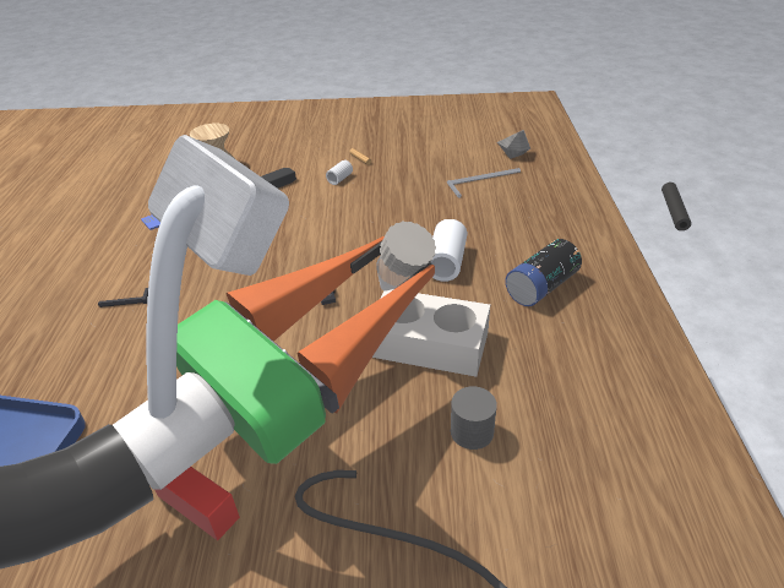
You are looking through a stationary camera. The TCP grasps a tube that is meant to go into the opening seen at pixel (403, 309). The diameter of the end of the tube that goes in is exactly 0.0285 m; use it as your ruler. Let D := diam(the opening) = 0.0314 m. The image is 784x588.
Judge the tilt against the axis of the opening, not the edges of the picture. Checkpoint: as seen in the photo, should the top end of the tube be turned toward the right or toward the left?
left
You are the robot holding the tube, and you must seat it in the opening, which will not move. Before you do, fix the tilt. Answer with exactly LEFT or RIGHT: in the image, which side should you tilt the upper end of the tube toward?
LEFT
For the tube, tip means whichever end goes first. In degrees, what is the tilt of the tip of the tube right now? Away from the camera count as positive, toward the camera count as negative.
+21°
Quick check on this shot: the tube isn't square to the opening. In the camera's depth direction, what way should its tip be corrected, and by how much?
Toward the camera, 21°
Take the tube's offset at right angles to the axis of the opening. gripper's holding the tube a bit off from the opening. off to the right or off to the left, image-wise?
to the left
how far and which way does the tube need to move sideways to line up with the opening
13 mm right
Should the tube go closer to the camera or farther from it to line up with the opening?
Closer
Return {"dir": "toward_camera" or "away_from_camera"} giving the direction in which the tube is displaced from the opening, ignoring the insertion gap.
{"dir": "away_from_camera"}
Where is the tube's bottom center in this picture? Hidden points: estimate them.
(384, 286)
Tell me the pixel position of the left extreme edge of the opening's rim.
(383, 310)
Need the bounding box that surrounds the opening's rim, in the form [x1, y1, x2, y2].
[383, 296, 424, 323]
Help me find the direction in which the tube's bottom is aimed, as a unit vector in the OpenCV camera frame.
[-0.31, 0.48, 0.82]
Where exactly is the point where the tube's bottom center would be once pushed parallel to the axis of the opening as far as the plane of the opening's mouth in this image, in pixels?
(385, 303)
